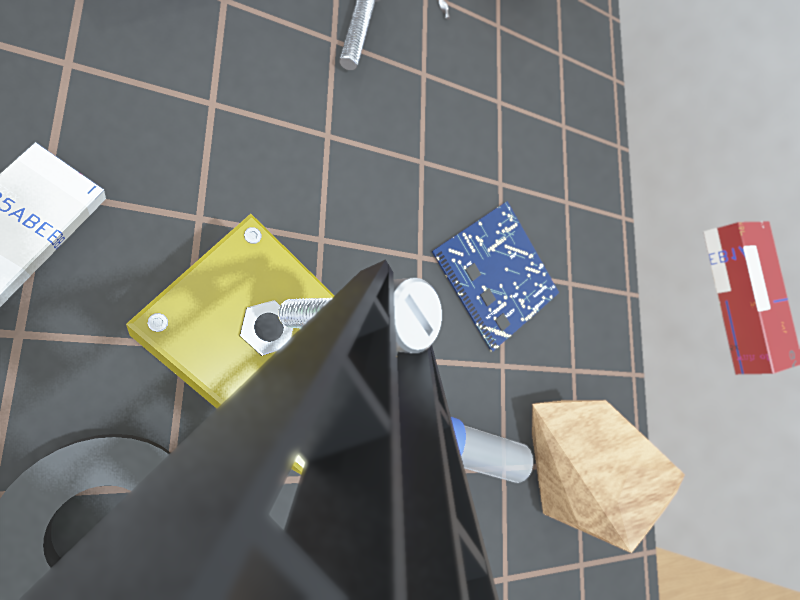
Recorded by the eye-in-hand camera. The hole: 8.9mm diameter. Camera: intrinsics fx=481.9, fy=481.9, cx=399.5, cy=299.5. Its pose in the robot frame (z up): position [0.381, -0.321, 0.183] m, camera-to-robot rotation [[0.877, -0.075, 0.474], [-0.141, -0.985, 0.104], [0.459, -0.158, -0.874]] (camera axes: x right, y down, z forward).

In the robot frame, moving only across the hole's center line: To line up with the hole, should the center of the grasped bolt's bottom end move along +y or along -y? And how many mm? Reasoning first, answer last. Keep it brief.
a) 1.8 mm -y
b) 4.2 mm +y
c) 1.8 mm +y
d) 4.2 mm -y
Move right ≈ -2.0 mm, along [0.99, -0.16, 0.00]
Move down in the image ≈ 2.1 mm, along [-0.16, -0.99, 0.00]
y: -2.0 × -0.16 + 2.1 × -0.99 = -1.8 mm
Final answer: a

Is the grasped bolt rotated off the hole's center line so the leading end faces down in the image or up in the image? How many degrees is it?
up, 7°

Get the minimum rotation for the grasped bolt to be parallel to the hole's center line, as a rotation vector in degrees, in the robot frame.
[-9, -16, 0]

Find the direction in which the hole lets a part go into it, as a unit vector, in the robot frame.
[0.00, 0.00, -1.00]

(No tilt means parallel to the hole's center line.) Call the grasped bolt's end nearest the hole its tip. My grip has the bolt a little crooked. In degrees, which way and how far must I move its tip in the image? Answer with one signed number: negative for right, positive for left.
-17°

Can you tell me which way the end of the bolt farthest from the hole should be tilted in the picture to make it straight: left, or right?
Left

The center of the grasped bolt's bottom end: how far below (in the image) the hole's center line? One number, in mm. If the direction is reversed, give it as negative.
-2.1

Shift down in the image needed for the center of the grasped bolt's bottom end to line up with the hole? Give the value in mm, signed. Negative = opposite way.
+2.1

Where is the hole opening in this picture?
x=269, y=327

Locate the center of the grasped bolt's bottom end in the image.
x=290, y=313

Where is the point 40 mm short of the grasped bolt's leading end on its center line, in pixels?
x=388, y=315

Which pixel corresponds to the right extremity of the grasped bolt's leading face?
x=301, y=314

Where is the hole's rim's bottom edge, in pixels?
x=268, y=341

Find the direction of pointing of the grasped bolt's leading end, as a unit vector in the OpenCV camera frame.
[-0.69, 0.01, 0.72]

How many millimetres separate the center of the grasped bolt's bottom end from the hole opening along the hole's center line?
Hard to tell from nearly end-on: roughly 5 to 21 mm. A side view would help.

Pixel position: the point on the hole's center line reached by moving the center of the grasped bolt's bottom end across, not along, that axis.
x=282, y=320

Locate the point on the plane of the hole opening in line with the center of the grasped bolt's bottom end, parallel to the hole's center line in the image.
x=276, y=320

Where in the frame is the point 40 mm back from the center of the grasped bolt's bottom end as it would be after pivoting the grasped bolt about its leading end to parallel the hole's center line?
x=341, y=286
